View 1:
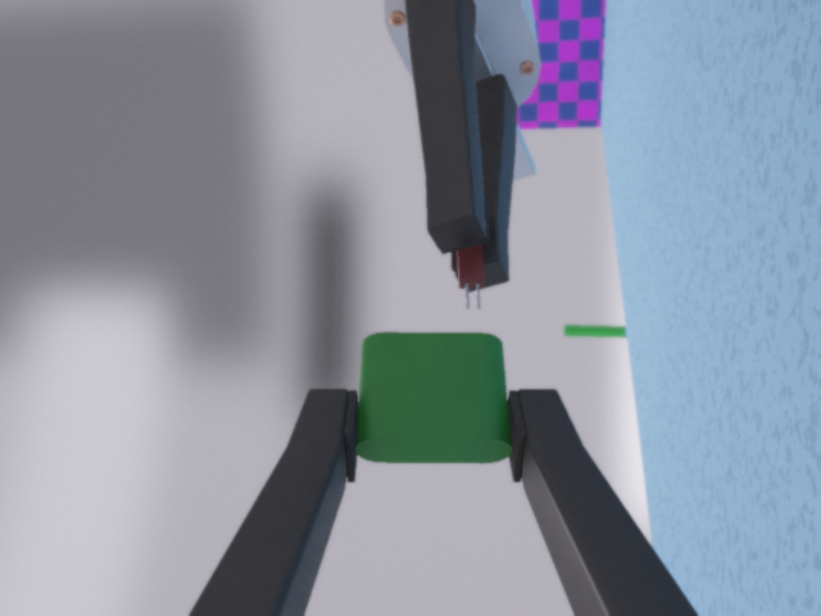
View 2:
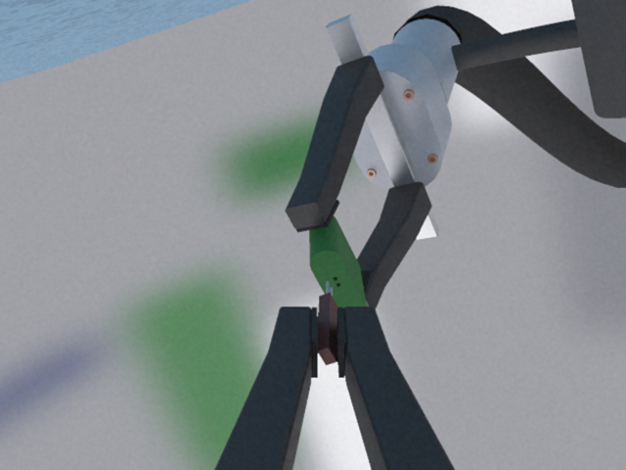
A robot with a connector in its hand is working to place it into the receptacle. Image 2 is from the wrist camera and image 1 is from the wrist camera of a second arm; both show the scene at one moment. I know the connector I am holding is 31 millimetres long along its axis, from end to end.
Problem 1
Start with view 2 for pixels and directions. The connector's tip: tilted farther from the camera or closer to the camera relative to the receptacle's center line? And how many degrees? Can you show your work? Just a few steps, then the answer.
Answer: If it were straight, the connector would be seen about 35° from end-on
It's seen about 37° from end-on
Its tail end leans 37 - 35 = 2° farther from the camera, so its tip points closer to the camera
Final answer: closer, 2°
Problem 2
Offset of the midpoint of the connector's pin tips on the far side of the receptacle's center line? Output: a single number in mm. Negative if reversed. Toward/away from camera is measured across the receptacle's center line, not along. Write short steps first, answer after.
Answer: View 2: tip at (329, 285), receptacle at (337, 281)
View 1: tip at (473, 308), receptacle at (444, 345)
Let g be the gap along the axis, d the offset away from view 2's camera, and s the offset to the right in view 2
s ≈ -2.5 mm
In view 2 it looks 0.9 mm out along the axis: 0.57 g + 0.82 d + 0.01 s = 0.9
In view 1 it looks 8.4 mm out along the axis: 0.81 g - 0.17 d + 0.56 s = 8.4
Solving: g = 10.8 mm, d = -6.4 mm
Final answer: -6.4
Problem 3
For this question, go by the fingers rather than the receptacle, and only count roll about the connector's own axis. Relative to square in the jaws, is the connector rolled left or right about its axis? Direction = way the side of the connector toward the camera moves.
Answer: left
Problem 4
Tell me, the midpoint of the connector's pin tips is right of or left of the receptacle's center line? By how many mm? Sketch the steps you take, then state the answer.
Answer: Tip at (329, 285), receptacle at (337, 281)
Gap along the axis ≈ 10.8 mm
Pushed straight in, it lands at (328, 266)
Its miss has a component of 7.7 px left
Scale that way ≈ 3.09 px/mm
Offset = 7.7 / 3.09 = 2.5 mm
Final answer: left, 2.5 mm
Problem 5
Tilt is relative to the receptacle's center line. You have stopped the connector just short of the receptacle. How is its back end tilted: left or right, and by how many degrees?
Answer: Left, 4°
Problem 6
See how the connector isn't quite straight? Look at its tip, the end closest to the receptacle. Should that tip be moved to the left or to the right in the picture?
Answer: Left
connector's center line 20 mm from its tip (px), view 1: (469, 249)
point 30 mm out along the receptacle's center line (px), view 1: (442, 247)
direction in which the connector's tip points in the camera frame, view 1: [-0.01, 0.74, -0.68]
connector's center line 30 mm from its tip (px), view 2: (327, 355)
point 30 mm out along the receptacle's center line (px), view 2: (342, 343)
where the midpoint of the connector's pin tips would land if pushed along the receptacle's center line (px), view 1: (475, 345)
